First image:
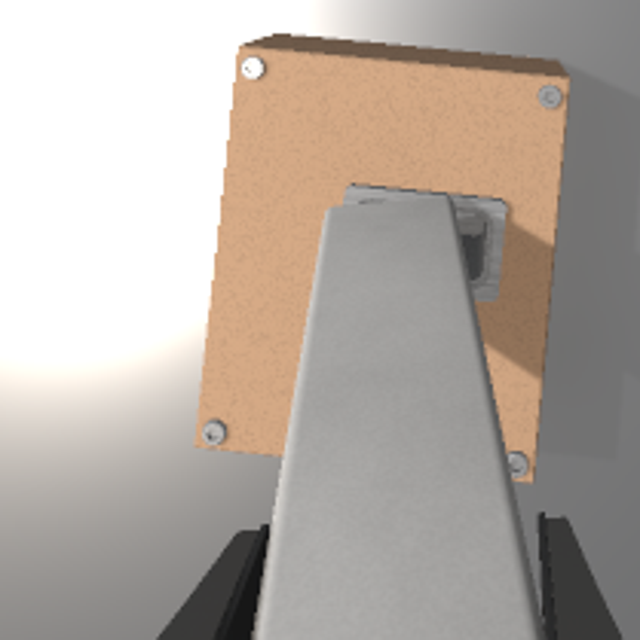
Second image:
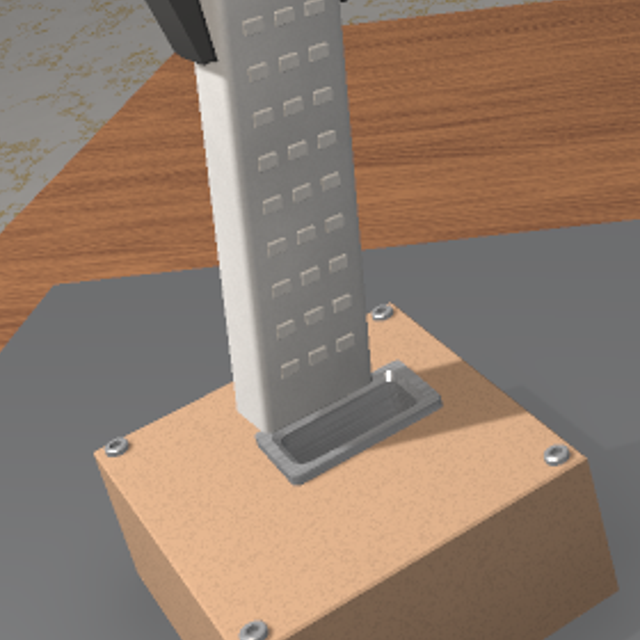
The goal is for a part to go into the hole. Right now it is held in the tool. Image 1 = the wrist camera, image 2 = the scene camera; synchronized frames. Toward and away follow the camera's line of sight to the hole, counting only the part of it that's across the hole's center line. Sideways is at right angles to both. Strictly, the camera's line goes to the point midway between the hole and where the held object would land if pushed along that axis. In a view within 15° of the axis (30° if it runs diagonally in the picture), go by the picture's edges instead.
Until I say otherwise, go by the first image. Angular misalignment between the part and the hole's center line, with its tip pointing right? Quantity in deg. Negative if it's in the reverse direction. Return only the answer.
-9
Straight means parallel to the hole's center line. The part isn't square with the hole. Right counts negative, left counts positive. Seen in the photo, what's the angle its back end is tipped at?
-9°
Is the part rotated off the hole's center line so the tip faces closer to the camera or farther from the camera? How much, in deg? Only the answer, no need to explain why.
Closer, 4°
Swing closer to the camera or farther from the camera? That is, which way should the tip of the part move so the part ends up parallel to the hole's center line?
Farther
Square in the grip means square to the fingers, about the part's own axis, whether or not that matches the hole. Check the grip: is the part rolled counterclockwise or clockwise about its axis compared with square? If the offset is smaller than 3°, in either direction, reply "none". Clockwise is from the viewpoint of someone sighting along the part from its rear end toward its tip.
none
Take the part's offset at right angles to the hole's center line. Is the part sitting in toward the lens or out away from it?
in
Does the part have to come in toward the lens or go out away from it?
out
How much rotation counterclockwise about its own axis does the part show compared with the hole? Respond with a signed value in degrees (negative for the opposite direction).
8
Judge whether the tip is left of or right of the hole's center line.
Left
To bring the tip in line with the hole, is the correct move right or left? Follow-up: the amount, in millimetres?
Right, 9 mm
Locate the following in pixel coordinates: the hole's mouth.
(421, 244)
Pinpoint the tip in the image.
(391, 230)
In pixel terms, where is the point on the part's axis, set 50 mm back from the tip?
(393, 337)
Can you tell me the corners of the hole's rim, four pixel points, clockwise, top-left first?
(360, 204), (488, 217), (482, 283), (353, 270)
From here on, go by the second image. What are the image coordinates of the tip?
(305, 396)
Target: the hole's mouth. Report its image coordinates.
(347, 415)
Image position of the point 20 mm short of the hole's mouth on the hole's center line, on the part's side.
(329, 354)
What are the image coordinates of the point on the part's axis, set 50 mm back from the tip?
(288, 233)
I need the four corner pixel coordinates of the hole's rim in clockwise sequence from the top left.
(275, 433), (390, 372), (420, 398), (301, 462)
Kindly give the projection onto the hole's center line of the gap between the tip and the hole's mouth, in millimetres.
8 mm
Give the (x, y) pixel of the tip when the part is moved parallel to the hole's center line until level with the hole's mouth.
(313, 421)
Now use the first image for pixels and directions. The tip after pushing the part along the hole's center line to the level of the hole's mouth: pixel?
(394, 221)
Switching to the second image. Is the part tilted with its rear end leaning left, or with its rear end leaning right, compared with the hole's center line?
Right
